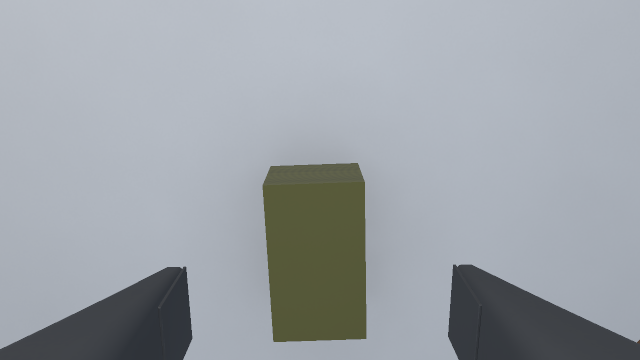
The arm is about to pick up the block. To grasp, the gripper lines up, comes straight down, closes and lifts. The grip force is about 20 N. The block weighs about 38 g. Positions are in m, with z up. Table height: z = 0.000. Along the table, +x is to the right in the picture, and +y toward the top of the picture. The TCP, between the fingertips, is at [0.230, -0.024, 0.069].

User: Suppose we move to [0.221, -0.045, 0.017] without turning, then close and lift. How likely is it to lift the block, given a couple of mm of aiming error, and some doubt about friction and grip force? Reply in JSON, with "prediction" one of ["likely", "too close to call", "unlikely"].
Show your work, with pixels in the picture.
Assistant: Open fingertips: [207, 283] and [378, 281]
Their height above the table: 0.017 m
Way in: clear.
The fingers overlap it by 0.009 m from their tips.
Width at the pads: 0.031 m
Once gripped, the pads press on it head-on.
Weight: about 38 g
Center of mass: [317, 249], 0.010 m horizontally from the middle of where it's gripped
The pads can hold that.
Answer: {"prediction": "likely"}
